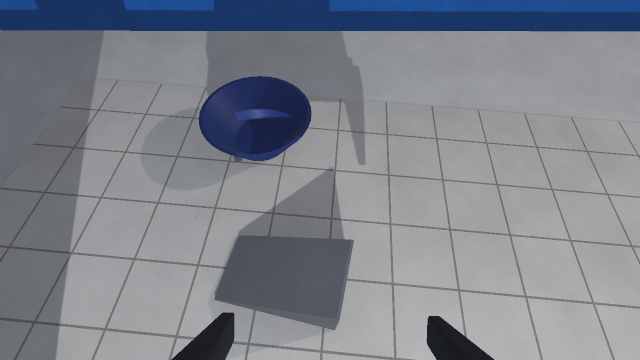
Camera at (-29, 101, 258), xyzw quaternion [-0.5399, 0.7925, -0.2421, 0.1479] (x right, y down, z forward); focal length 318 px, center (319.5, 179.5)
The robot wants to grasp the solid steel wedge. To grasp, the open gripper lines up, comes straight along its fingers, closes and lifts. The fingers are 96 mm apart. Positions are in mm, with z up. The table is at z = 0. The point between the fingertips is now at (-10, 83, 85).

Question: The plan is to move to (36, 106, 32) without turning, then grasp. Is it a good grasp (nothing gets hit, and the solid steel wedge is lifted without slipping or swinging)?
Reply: No

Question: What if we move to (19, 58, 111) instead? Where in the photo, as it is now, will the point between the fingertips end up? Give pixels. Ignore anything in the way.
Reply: (357, 238)

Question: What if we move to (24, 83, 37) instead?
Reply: (307, 288)

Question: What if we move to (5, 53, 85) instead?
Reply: (370, 277)

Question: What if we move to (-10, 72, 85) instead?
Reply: (350, 320)

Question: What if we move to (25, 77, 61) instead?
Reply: (315, 272)

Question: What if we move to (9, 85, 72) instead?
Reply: (312, 298)

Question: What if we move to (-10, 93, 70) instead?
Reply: (311, 340)

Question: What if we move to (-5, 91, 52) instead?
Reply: (311, 333)
